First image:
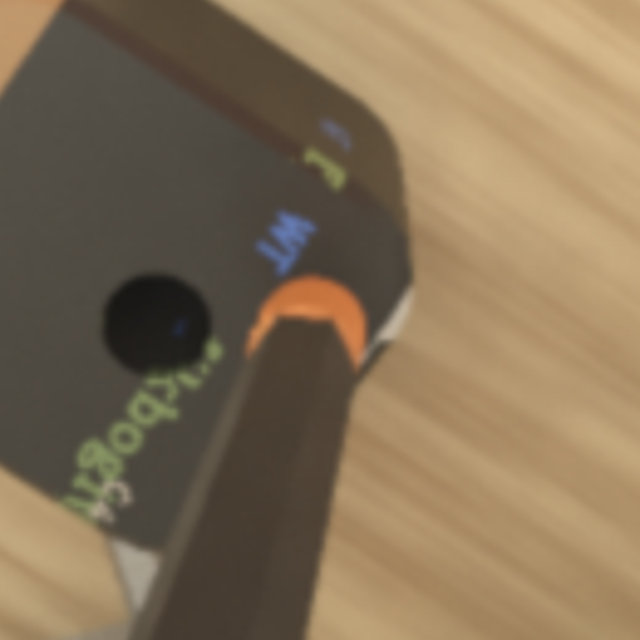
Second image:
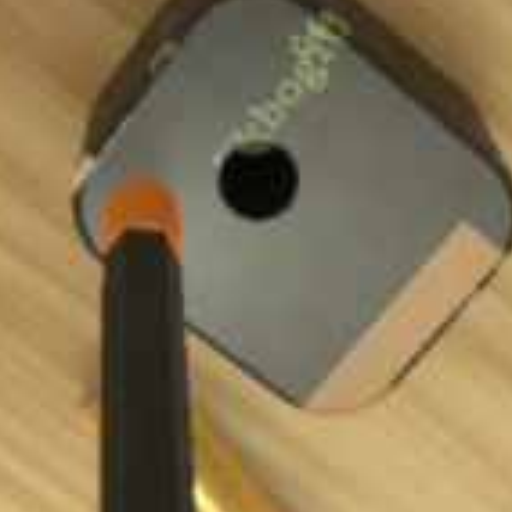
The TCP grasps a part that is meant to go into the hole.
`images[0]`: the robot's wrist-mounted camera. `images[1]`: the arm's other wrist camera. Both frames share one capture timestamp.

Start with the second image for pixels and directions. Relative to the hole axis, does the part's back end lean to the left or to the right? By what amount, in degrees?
Right, 3°

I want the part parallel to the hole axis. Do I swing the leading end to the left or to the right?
Right

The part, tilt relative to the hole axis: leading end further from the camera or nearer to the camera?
Nearer

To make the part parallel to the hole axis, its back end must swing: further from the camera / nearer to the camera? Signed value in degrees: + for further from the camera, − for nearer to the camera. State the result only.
-8

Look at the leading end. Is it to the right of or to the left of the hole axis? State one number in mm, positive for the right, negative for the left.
-15

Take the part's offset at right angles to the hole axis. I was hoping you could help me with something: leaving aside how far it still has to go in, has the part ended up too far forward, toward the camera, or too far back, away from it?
back

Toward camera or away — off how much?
2 mm away from the camera.
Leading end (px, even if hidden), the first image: (313, 328)
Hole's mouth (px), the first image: (156, 326)
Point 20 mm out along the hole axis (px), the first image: (137, 403)
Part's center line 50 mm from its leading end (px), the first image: (267, 478)
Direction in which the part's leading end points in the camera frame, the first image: [0.06, -0.09, 0.99]
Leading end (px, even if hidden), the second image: (140, 210)
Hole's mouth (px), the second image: (258, 180)
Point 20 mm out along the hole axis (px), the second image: (261, 226)
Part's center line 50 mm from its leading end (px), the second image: (145, 409)
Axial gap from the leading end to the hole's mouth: 8 mm
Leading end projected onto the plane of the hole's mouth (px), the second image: (142, 193)
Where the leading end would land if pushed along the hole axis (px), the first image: (314, 301)

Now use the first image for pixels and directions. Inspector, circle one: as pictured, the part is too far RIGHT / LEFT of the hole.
Right

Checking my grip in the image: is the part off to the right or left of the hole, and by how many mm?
Right, 15 mm

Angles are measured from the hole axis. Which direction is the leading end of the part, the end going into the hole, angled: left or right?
right

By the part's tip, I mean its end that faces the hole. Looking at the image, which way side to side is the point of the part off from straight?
Right
